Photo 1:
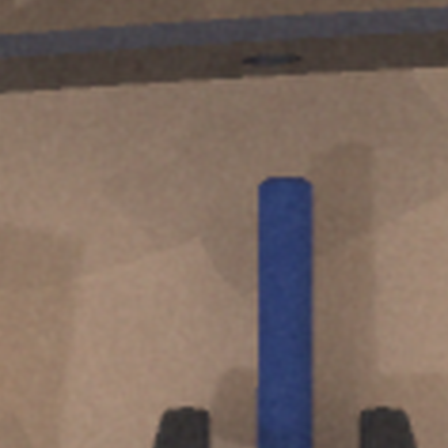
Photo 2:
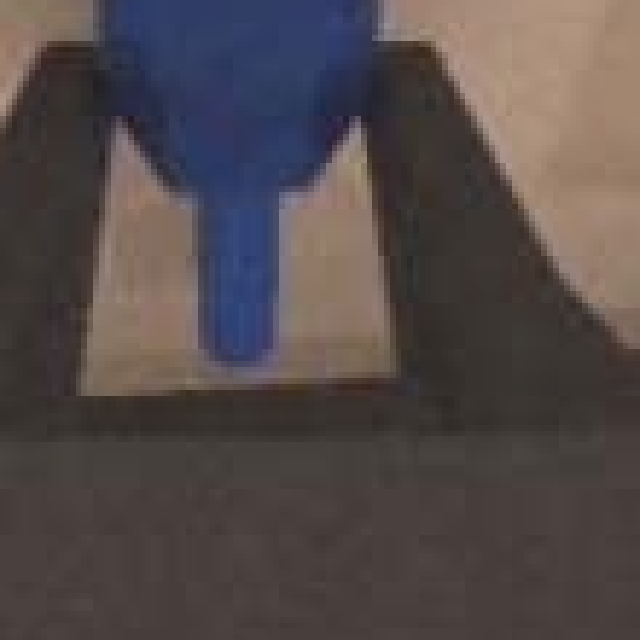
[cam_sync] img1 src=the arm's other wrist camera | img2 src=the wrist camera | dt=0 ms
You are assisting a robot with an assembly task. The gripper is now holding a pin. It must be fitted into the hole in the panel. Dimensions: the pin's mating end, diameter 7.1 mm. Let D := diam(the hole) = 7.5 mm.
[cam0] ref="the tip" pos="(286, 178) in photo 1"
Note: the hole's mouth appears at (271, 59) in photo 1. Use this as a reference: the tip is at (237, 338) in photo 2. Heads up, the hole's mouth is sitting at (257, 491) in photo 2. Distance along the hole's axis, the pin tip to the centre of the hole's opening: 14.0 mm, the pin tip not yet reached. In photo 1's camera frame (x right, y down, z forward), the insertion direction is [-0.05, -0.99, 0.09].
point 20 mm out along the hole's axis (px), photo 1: (279, 222)
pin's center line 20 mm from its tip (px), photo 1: (285, 334)
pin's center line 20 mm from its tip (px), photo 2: (237, 217)
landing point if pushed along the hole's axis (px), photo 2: (245, 412)
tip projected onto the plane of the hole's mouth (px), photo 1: (280, 71)
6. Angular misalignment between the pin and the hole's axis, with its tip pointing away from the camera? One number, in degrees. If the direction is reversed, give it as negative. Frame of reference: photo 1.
1.1
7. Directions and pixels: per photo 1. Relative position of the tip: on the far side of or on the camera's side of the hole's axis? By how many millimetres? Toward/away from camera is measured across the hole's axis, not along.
8.8 mm to the far side
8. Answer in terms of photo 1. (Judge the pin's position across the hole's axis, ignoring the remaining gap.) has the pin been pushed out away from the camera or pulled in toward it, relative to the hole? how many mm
pushed out away from the camera, 8.8 mm
